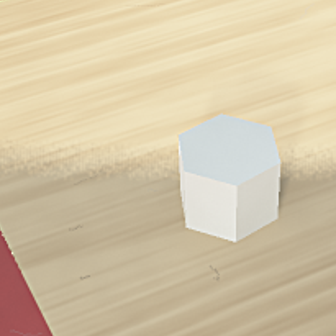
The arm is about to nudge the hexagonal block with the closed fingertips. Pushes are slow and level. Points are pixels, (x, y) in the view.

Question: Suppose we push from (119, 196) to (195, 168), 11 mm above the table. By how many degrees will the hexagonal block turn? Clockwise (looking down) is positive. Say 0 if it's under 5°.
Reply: 23
